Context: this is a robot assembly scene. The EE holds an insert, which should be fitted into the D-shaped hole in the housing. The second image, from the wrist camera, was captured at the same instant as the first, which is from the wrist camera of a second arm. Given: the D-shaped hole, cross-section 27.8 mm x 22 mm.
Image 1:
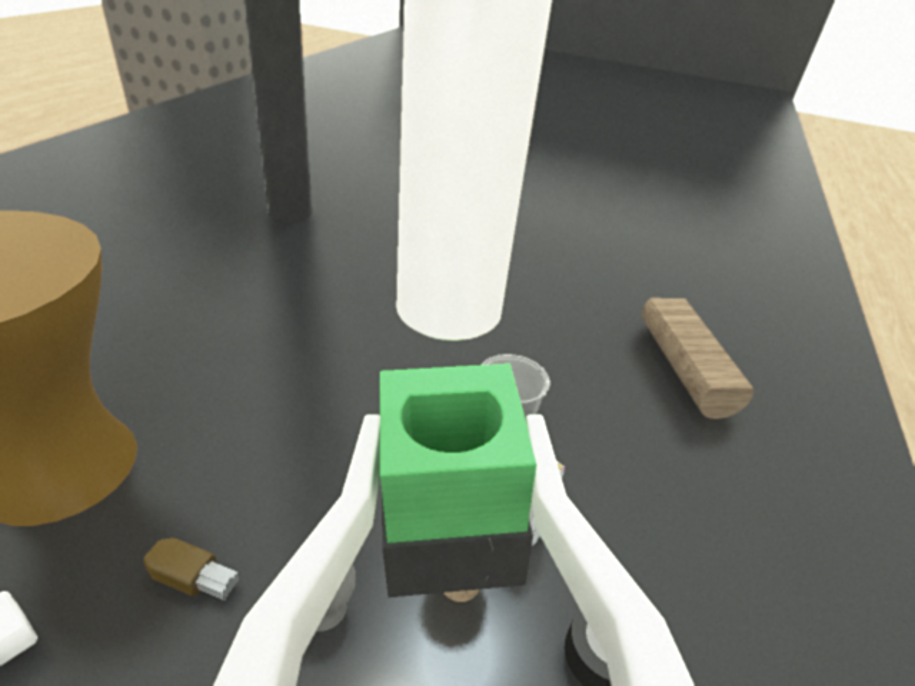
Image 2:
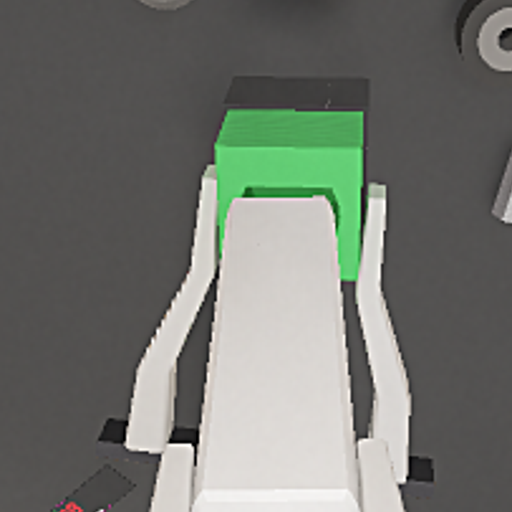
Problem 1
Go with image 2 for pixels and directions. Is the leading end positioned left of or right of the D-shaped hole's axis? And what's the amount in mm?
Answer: left, 1.8 mm

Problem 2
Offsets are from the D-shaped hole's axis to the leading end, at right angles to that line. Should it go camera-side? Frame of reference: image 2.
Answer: No.

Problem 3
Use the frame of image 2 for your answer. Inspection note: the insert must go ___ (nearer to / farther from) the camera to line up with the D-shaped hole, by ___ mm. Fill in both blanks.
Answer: Farther from, 10.0 mm

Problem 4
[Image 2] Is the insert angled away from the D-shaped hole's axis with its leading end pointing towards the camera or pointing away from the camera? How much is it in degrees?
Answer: away, 1.1°

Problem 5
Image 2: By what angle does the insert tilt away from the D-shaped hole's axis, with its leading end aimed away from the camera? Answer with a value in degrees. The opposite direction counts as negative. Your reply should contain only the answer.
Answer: 1.1
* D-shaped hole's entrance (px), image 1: (452, 413)
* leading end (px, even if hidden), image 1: (448, 311)
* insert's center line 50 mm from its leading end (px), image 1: (467, 109)
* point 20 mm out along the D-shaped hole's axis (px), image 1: (452, 356)
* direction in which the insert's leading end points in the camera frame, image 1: [-0.08, 0.79, 0.61]
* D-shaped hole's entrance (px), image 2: (288, 215)
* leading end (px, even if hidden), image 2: (280, 224)
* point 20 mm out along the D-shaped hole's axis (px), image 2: (283, 249)
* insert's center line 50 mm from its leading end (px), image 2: (278, 329)
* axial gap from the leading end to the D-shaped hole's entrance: 26.6 mm
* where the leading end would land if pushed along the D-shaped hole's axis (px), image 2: (288, 181)
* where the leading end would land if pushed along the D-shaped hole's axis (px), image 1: (448, 387)
